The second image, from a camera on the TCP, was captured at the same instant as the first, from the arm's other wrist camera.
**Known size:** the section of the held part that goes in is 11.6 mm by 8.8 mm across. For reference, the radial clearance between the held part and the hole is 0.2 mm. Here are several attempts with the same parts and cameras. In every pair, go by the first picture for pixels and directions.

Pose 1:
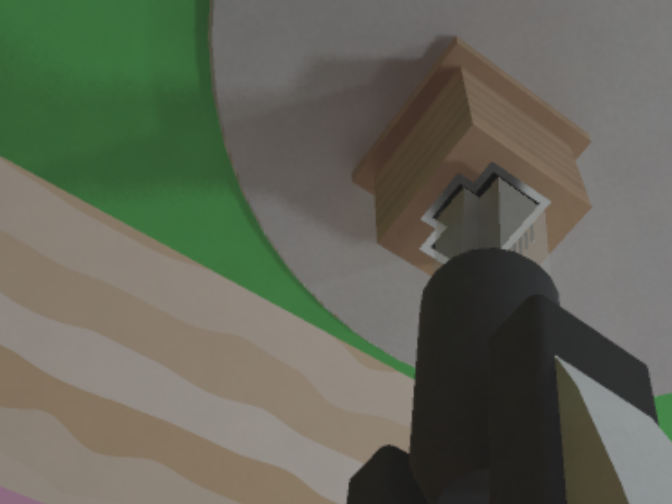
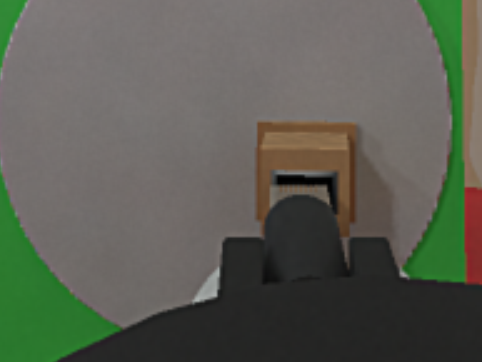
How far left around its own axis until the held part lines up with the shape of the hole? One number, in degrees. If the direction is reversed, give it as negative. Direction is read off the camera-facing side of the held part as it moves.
0

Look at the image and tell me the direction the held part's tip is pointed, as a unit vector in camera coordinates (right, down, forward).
[-0.01, -0.65, 0.76]

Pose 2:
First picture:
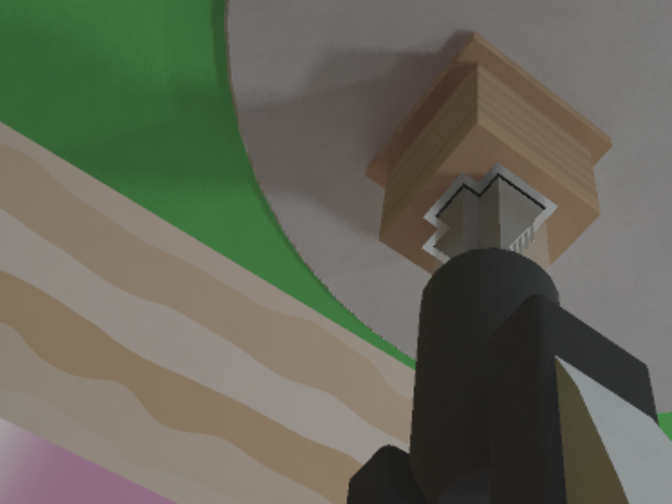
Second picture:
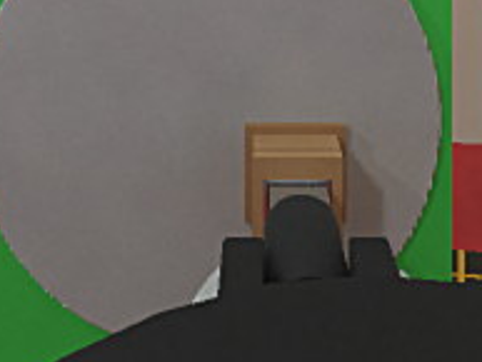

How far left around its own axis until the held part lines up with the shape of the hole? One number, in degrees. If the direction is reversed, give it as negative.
0

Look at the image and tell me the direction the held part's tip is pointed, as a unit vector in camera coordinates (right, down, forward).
[-0.01, -0.65, 0.76]

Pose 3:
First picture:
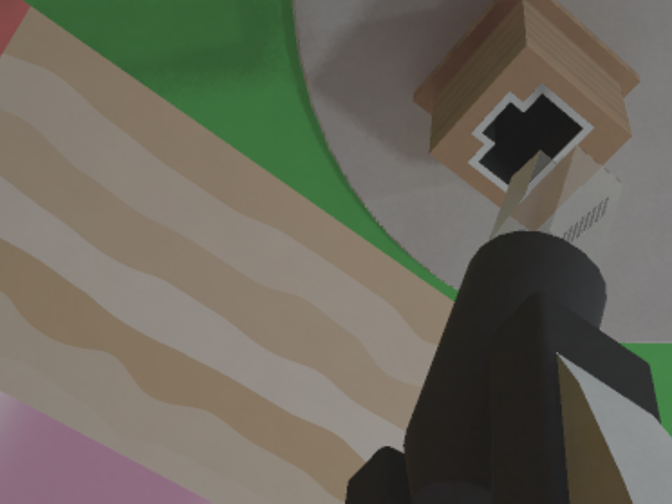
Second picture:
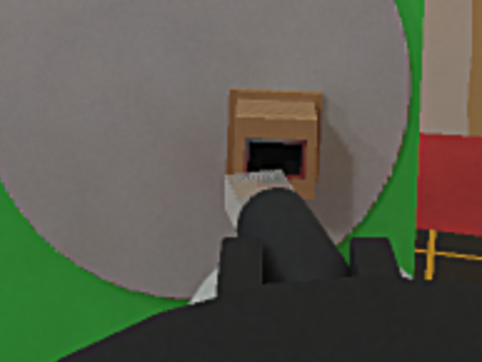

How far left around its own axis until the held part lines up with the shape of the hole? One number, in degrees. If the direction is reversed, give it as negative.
-2

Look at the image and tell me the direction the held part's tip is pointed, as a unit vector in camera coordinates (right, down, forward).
[0.23, -0.73, 0.64]

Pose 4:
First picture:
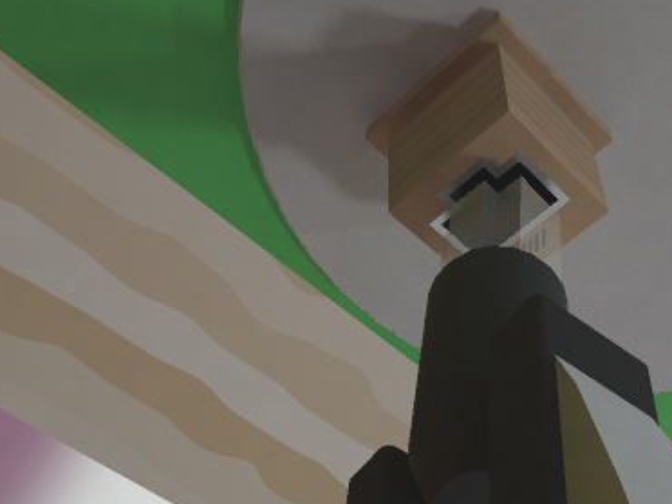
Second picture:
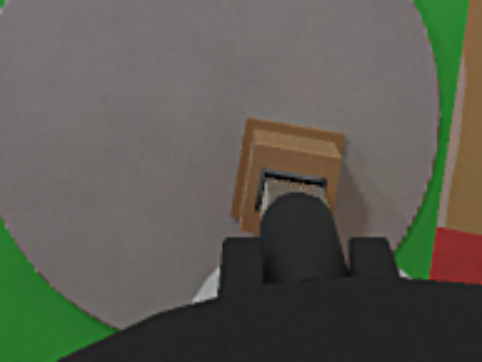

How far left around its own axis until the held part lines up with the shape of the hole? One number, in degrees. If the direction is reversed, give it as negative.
0

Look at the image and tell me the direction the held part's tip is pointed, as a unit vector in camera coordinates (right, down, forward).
[0.03, -0.66, 0.75]

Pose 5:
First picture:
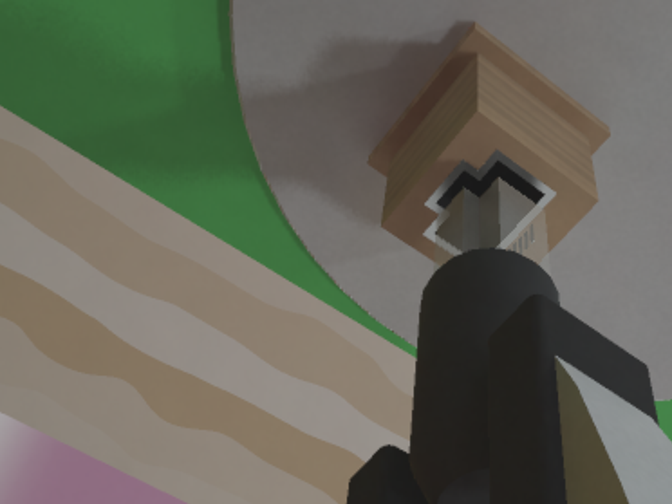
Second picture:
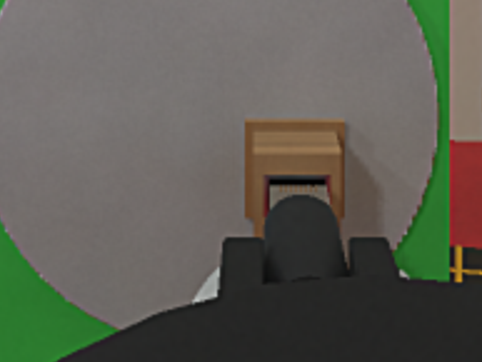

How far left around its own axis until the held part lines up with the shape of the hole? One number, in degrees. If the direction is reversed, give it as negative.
0

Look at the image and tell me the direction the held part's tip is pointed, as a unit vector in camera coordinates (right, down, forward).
[-0.01, -0.65, 0.76]

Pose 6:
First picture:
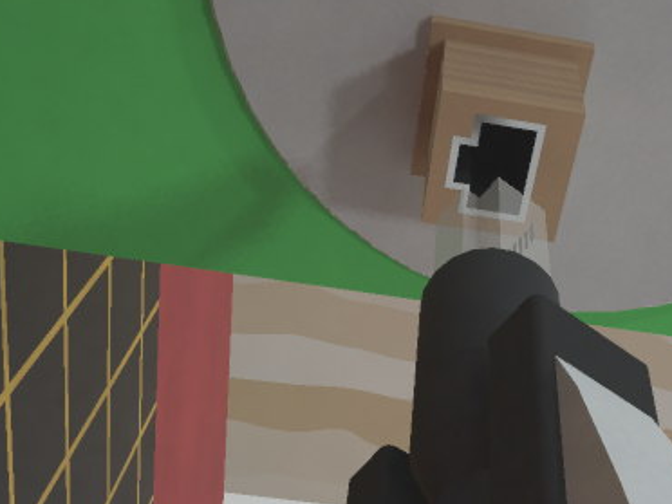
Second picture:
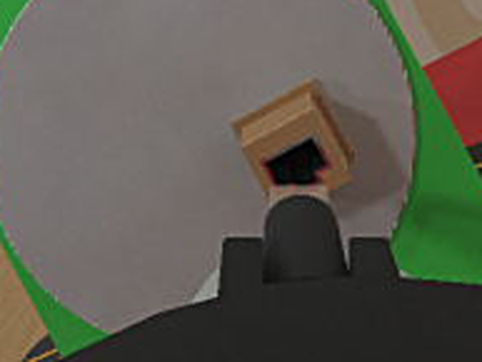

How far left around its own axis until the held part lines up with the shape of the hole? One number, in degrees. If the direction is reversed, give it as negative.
28

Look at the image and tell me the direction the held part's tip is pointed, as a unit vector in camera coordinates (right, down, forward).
[-0.01, -0.65, 0.76]
